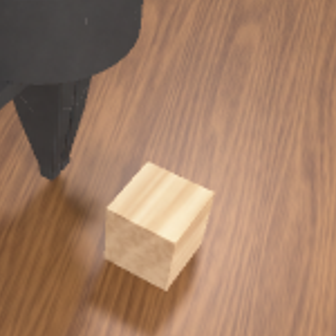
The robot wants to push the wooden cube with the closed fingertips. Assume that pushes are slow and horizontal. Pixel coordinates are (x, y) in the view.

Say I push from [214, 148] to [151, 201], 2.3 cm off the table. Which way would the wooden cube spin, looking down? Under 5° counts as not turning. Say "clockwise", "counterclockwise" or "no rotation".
counterclockwise
